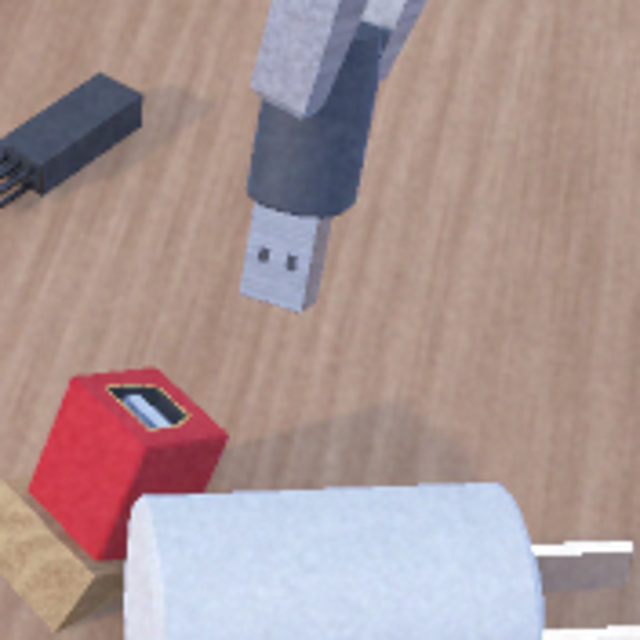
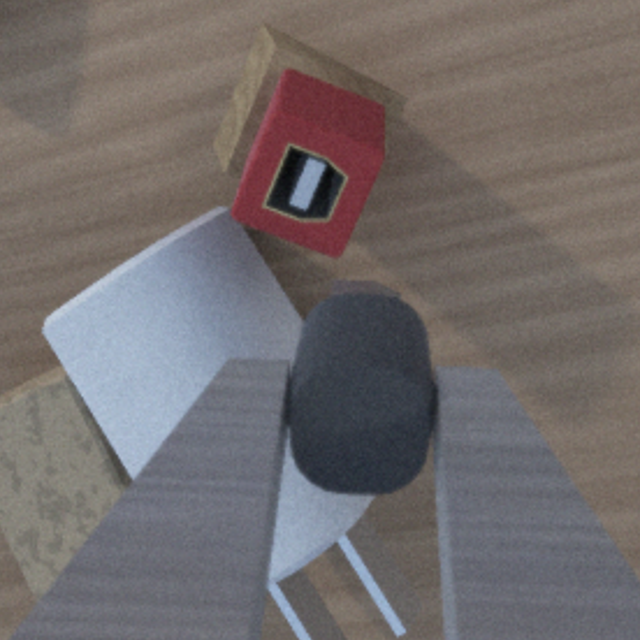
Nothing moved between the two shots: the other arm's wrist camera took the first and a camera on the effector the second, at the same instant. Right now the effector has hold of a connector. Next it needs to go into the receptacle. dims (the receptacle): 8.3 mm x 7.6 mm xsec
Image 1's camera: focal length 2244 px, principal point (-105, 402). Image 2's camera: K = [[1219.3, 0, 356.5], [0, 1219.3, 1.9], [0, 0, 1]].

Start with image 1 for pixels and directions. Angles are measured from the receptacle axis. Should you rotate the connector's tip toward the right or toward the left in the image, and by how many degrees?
Toward the left, 13°

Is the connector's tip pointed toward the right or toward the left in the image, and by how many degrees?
Toward the right, 13°

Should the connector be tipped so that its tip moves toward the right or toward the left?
Its tip should move toward the left.

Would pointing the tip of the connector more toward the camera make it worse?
Yes

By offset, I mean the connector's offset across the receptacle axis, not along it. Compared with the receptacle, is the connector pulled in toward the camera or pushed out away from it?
Pushed out

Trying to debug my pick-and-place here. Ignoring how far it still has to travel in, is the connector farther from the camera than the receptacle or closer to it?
Farther

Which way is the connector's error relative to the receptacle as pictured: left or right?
Right

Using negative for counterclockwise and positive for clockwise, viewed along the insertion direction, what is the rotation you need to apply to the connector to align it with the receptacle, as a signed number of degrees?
+20°

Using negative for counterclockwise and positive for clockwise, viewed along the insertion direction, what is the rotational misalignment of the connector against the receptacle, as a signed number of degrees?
-20°

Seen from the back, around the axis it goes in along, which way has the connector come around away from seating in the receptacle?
Counterclockwise
